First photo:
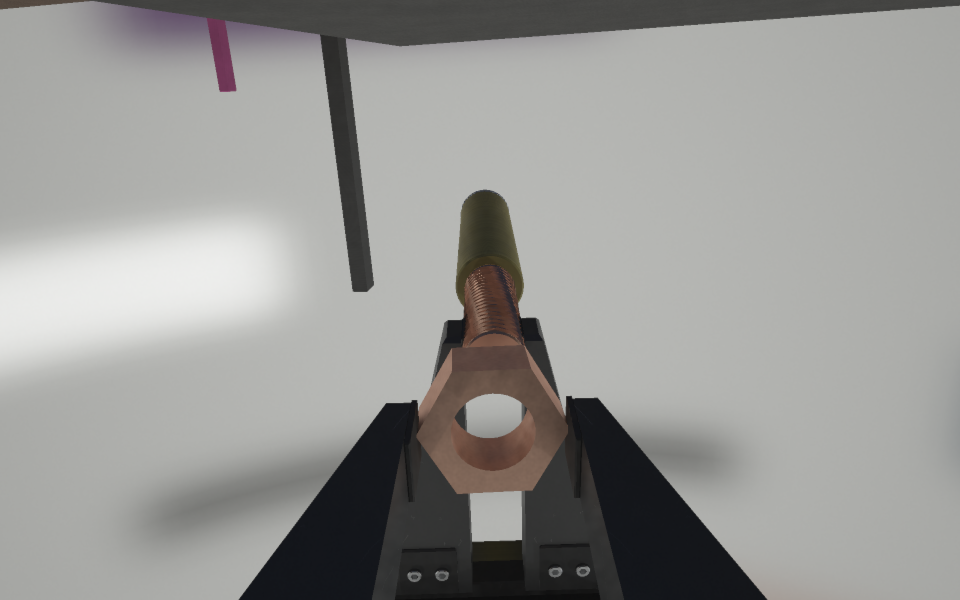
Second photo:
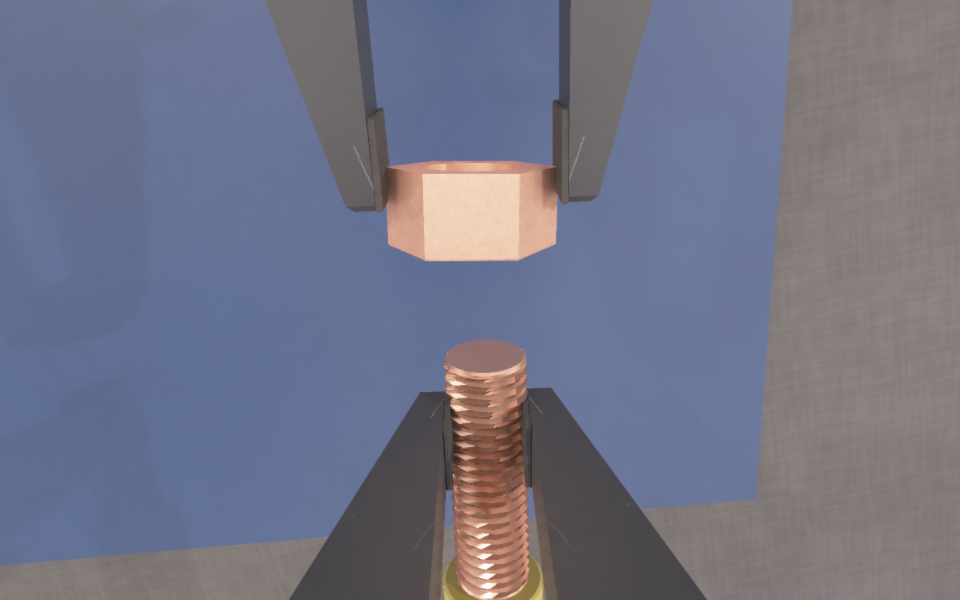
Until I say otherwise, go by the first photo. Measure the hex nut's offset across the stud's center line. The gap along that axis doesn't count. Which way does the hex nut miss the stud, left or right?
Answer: left
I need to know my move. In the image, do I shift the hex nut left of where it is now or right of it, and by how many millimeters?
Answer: Right of it, 1.6 mm
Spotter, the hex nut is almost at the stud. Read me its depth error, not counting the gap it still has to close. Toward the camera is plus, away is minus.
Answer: +0.7 mm
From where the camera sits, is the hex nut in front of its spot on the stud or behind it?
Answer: in front
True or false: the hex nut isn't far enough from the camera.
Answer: True
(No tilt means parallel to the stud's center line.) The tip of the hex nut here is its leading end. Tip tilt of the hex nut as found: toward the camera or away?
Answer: As found, the tip is tilted 5° away from the camera.
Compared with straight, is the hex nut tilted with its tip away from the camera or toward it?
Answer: It's tilted with its tip away from the camera.
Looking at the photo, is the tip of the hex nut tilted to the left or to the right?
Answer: To the left.
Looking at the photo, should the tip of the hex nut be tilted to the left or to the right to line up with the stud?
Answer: To the right.
